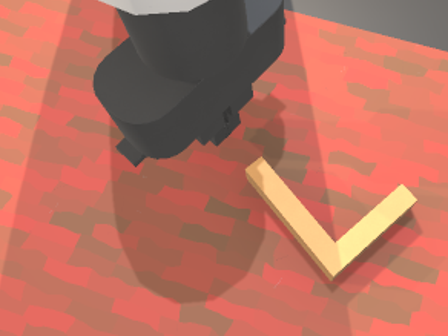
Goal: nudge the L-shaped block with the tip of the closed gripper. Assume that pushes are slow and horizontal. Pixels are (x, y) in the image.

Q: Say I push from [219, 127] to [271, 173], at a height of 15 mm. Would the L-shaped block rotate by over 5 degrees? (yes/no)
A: no
